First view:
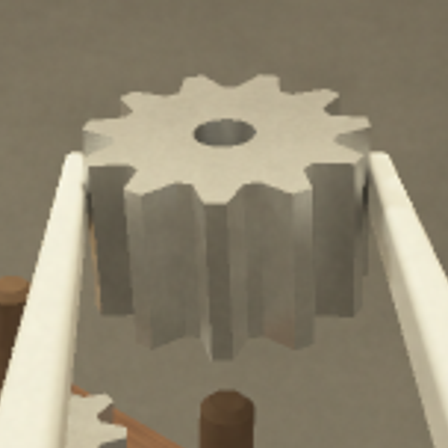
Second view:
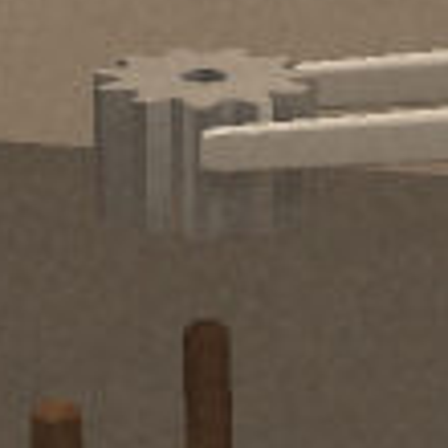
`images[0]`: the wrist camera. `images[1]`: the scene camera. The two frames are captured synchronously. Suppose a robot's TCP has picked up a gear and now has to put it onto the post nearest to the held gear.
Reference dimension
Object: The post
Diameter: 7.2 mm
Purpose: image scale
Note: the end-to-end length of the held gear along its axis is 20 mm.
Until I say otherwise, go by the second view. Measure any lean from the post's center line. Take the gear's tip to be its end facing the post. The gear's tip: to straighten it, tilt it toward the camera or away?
Toward, by 3°.
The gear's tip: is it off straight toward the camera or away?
Away, by 3°.
